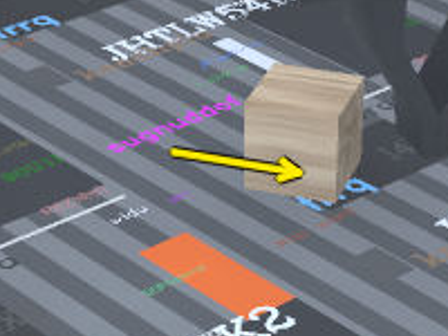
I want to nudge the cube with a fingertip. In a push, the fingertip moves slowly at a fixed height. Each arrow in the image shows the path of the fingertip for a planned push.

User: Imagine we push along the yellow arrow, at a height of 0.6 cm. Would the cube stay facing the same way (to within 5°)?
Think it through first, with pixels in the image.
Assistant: The push goes from (173, 152) to (298, 172).
In the image, it goes mostly right.
The center of mass is at (304, 132). Projected to the push's height, it's at (303, 158).
The push's line passes below the center of mass.
Pushing right, below the center of mass, turns it counterclockwise.
Answer: No.
